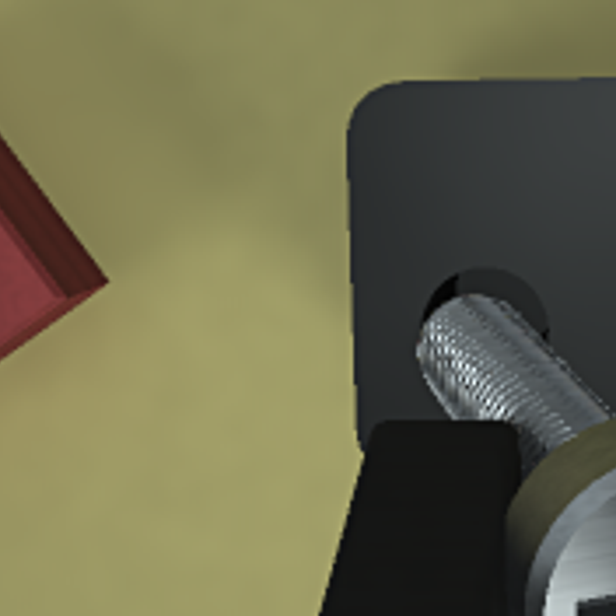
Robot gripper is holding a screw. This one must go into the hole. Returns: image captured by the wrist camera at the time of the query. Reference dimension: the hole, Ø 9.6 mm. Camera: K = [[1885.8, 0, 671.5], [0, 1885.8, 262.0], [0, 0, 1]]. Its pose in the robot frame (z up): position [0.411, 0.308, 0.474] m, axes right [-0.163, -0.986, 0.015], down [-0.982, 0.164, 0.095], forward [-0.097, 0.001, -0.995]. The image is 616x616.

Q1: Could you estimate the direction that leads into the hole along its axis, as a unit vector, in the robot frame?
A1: [0.00, 0.00, -1.00]
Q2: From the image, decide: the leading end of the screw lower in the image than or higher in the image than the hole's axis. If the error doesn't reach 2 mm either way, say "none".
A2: none
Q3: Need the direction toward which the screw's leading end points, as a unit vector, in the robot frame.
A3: [0.20, 0.28, -0.94]
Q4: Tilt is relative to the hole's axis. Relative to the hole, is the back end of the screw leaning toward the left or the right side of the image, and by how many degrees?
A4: Toward the right side, 18 degrees
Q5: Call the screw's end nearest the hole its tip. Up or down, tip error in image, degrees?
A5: Up 9°
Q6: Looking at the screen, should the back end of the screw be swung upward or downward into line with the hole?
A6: upward
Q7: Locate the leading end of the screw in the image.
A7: (471, 345)
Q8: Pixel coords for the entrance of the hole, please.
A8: (485, 330)
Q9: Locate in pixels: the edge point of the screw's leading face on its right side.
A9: (523, 340)
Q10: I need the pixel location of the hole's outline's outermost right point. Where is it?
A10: (548, 330)
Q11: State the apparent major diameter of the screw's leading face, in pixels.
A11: 109 px
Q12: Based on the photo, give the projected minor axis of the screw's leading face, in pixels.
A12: 101 px
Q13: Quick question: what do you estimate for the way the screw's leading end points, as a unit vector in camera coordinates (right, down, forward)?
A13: [-0.32, -0.24, 0.91]
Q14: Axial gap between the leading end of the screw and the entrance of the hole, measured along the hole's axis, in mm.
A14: Can't tell exactly from nearly end-on: about 0 to 14 mm. A look from the side would help.
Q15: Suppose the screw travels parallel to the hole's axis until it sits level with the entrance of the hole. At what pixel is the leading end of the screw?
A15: (481, 330)
